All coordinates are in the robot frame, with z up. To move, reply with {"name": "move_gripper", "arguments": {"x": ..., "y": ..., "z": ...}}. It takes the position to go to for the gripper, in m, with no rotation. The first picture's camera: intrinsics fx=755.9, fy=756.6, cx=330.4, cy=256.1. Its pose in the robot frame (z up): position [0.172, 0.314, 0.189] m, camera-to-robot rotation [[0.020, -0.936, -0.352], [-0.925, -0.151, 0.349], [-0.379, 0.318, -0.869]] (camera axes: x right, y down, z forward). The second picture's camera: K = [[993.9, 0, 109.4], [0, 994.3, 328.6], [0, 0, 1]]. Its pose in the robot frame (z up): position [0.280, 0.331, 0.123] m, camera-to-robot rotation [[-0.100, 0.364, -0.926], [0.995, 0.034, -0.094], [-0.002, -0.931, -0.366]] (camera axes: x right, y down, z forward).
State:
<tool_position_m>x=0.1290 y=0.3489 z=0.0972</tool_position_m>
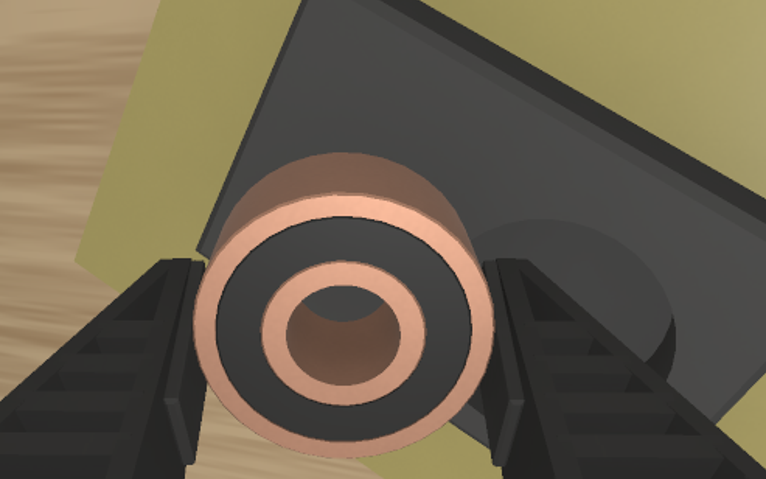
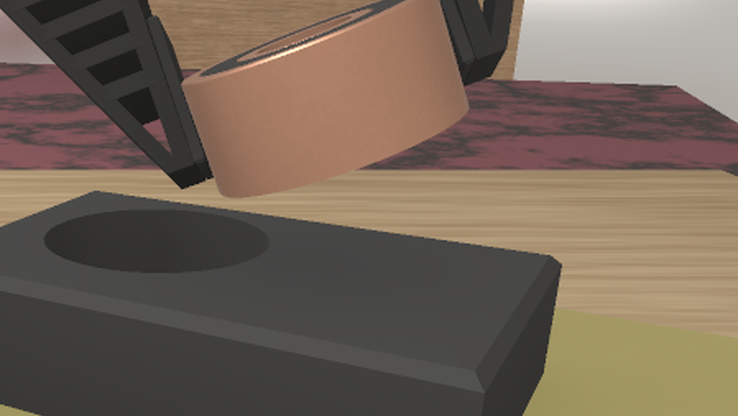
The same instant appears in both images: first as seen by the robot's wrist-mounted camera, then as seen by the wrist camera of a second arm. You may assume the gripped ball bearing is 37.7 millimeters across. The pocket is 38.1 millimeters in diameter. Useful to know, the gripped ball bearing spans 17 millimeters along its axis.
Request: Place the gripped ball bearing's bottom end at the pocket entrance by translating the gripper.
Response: {"name": "move_gripper", "arguments": {"x": 0.1176, "y": 0.3212, "z": 0.0793}}
